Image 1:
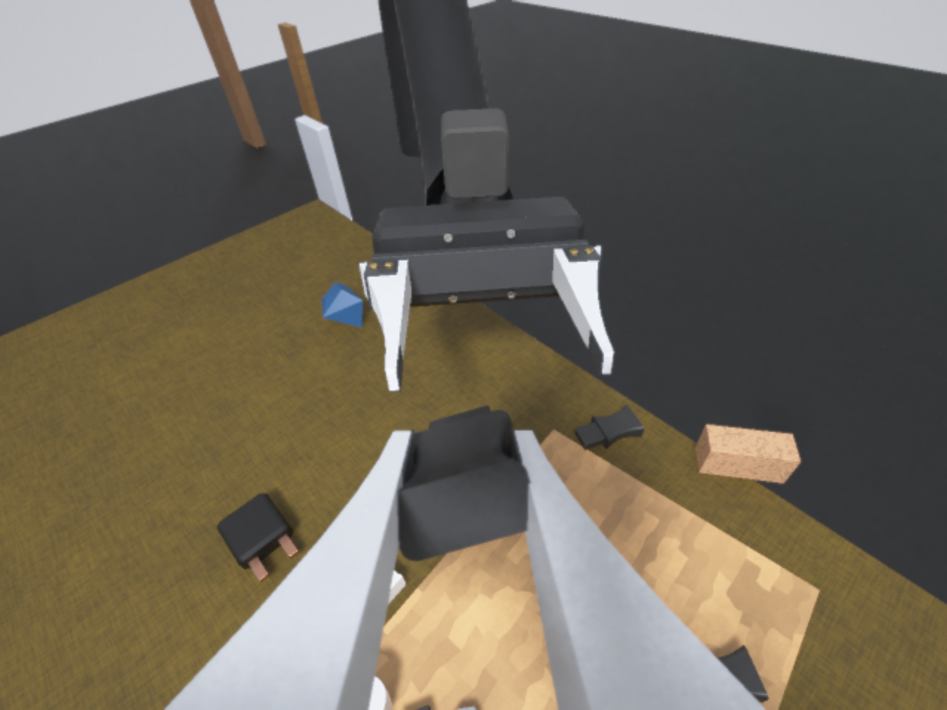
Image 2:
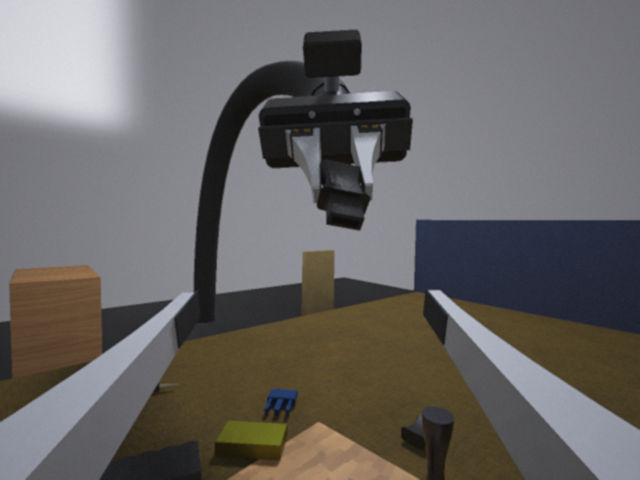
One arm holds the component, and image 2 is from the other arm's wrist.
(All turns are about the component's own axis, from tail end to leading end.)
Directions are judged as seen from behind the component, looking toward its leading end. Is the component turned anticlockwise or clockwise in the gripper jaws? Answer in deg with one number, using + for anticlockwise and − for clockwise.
+16

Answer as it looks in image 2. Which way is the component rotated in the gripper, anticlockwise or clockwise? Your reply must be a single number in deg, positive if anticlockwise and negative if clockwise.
-16

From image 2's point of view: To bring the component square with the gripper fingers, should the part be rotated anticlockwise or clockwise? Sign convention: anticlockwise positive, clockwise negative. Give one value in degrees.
+16

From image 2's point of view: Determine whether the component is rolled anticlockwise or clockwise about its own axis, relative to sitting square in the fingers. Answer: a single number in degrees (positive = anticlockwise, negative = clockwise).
-16
